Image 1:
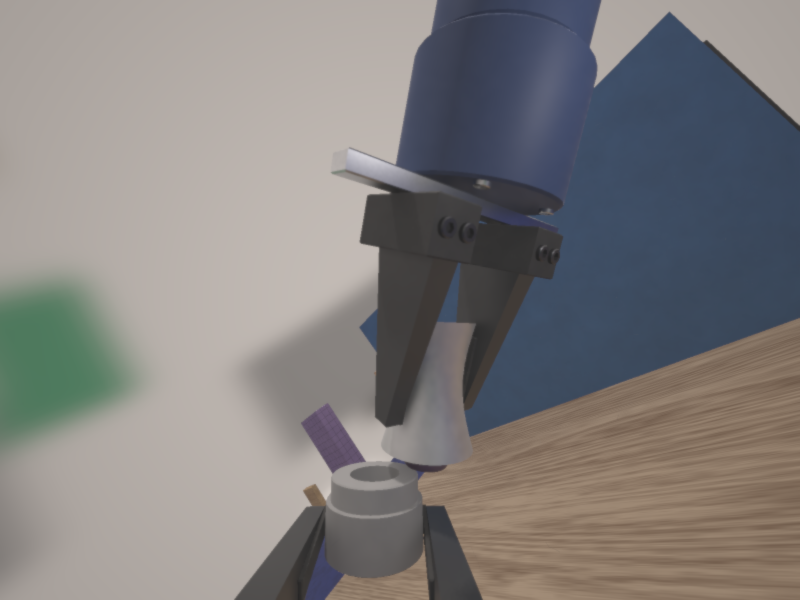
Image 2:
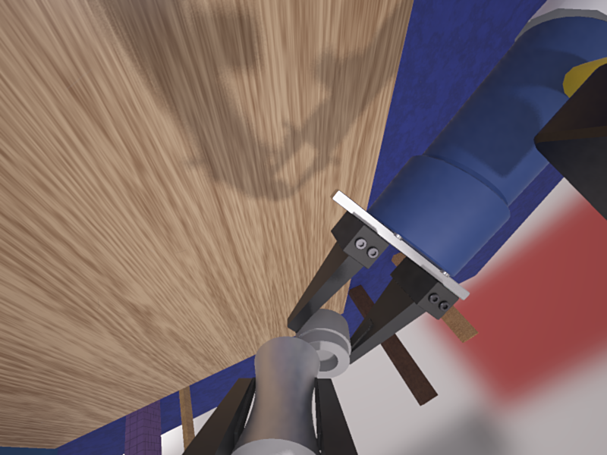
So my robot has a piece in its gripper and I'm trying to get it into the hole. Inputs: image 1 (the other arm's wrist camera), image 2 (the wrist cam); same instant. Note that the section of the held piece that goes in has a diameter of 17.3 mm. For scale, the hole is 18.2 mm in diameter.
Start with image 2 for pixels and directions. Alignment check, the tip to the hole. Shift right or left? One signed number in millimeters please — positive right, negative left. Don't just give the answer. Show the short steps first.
Tip at (288, 354), hole at (322, 361)
Gap along the axis ≈ 1.6 mm
Pushed straight in, it lands at (288, 351)
Its miss has a component of 34.3 px left
Scale that way ≈ 1.74 px/mm
Offset = 34.3 / 1.74 = 19.7 mm
So: 19.7
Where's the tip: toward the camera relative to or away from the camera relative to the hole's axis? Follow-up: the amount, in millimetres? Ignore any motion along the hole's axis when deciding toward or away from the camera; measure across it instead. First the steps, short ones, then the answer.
Image 2: tip at (288, 354), hole at (322, 361)
Image 1: tip at (425, 462), hole at (375, 473)
Let g be the gap along the axis, d the offset away from image 2's camera, and s the offset to the right in image 2
s ≈ -19.7 mm
In image 2 it looks -2.8 mm out along the axis: 0.8 g + 0.6 d + 0.05 s = -2.8
In image 1 it looks 19.7 mm across the axis (right is positive): -0.5 d - 0.87 s = 19.7
Solving: g = 1.6 mm, d = -5.1 mm
So: 5.1 mm toward
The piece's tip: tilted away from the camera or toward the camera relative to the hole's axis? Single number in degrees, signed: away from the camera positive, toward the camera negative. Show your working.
Tip at (288, 354)
30 mm back along its center line: (282, 406)
If it were straight, that would be at (280, 412)
The difference has a component of 5.7 px toward the camera
At about 1.33 px/mm, that's 5.7 / 1.33 = 4.3 mm
Its tail end leans asin(4.3 / 30) = 8° that way, so its tip points away from the camera
So: 8
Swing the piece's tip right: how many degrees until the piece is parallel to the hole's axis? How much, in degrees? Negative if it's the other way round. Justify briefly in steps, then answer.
Tip at (288, 354)
30 mm back along its center line: (282, 406)
If it were straight, that would be at (280, 412)
The difference has a component of 2.5 px right
At about 2.21 px/mm, that's 2.5 / 2.21 = 1.1 mm
Its tail end leans asin(1.1 / 30) = 2° that way, so its tip points left
So: 2
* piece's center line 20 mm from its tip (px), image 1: (427, 410)
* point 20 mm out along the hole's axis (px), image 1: (375, 415)
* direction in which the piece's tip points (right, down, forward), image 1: [-0.04, 1.00, -0.06]
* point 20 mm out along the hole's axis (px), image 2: (322, 397)
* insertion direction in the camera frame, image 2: [0.07, -0.41, 0.91]
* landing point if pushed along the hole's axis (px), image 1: (425, 467)
